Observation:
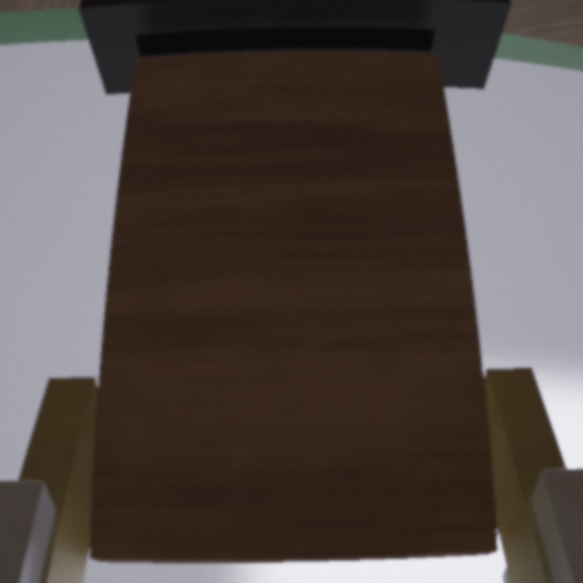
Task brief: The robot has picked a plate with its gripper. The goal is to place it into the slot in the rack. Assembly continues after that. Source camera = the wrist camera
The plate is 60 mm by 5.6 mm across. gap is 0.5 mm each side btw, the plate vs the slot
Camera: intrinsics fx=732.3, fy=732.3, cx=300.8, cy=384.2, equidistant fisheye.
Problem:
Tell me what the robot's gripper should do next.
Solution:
It's lined up and straight, so guide it straight in.
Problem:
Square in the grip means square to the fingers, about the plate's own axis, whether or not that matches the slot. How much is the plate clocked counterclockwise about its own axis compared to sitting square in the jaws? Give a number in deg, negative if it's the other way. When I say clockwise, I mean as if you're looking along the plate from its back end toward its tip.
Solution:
0
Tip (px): (286, 60)
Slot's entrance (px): (285, 38)
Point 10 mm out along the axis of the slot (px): (286, 73)
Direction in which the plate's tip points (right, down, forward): [-0.02, -0.95, 0.32]
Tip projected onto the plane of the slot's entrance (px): (286, 38)
